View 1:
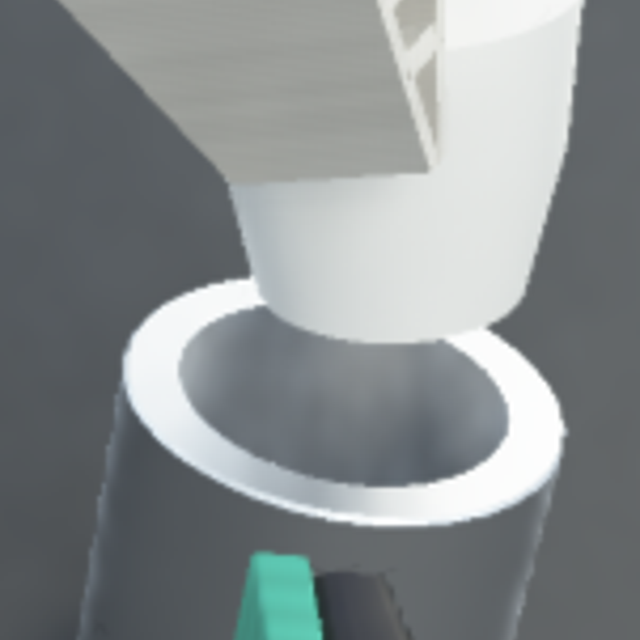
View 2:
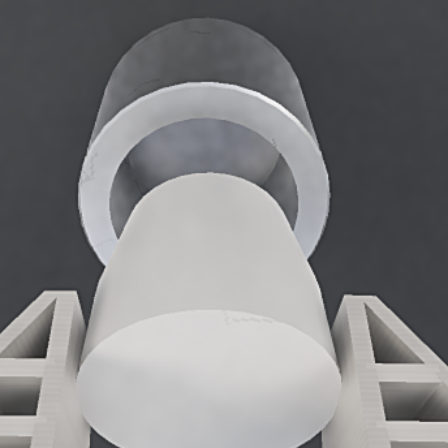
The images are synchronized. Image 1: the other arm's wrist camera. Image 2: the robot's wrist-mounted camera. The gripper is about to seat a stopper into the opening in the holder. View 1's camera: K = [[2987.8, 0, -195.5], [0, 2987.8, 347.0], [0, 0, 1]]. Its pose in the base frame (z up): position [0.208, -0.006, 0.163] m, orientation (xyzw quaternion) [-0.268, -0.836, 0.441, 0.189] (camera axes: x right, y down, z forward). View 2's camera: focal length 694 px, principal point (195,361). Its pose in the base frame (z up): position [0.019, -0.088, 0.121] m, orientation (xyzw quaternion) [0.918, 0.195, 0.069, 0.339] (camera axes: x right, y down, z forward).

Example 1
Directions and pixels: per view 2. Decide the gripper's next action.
Swing the stopper's back end 11 degrees toward the viewer, pivoting on its leading end. Shift the stopper 1.9 mm away from the viewer. Then push it straight in.
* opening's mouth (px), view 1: (343,390)
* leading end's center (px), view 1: (389,281)
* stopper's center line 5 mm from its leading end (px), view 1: (390,225)
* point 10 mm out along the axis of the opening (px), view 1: (365,287)
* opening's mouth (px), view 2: (203,211)
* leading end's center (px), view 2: (207,240)
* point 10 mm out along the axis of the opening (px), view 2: (204,247)
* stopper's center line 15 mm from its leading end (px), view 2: (207,326)
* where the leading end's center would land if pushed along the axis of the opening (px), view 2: (206,199)
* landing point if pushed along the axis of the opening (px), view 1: (363,399)
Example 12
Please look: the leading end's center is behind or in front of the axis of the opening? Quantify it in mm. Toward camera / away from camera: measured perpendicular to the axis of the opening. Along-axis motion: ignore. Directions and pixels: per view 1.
in front, 0.8 mm
